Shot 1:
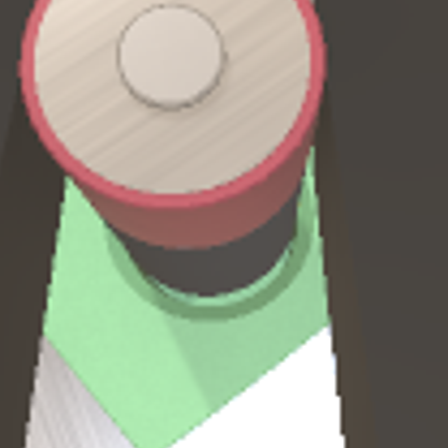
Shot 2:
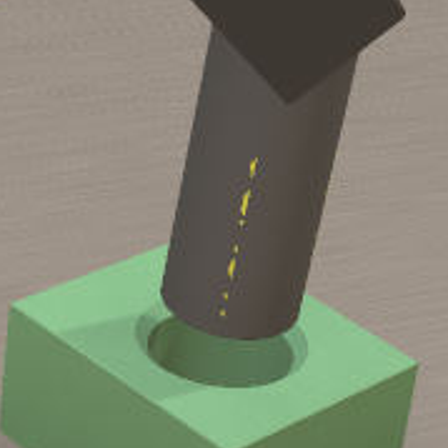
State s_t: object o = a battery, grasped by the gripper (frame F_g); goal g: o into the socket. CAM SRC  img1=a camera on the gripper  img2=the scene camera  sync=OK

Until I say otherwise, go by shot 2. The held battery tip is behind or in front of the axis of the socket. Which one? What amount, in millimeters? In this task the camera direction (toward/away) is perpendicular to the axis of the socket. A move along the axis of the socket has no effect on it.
behind, 0.1 mm
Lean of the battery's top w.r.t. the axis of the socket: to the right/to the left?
right
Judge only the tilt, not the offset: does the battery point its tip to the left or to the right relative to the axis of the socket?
left
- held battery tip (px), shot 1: [207, 212]
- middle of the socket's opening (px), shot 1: [208, 219]
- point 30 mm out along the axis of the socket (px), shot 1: [200, 194]
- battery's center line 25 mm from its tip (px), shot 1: [198, 176]
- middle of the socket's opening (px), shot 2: [222, 338]
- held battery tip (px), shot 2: [229, 303]
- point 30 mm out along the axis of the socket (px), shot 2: [247, 164]
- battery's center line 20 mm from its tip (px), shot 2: [254, 187]
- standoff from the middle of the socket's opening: 6.3 mm
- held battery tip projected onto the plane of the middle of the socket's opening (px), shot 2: [224, 338]
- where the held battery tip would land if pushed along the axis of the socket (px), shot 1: [208, 216]
